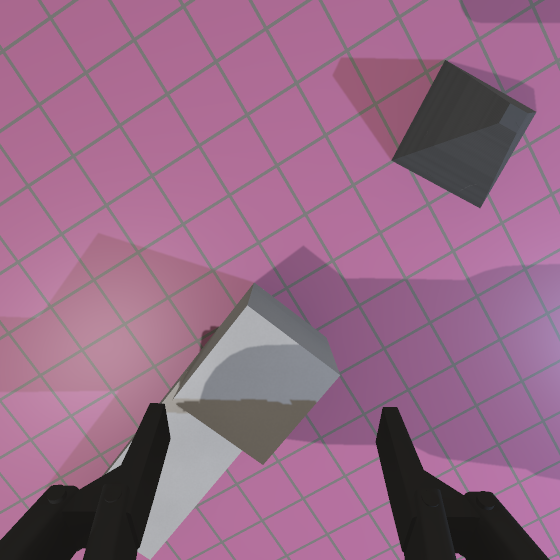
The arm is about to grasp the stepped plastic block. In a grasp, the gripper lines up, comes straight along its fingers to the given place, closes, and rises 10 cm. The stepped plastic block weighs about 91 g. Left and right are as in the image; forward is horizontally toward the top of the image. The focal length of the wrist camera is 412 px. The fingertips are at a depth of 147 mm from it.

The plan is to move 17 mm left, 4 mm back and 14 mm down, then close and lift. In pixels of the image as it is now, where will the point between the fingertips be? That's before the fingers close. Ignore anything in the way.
(231, 415)

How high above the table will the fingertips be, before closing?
19 mm

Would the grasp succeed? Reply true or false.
false

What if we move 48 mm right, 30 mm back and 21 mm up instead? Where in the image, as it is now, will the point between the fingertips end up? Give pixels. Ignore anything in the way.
(424, 544)

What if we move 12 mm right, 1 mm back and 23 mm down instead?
(302, 394)
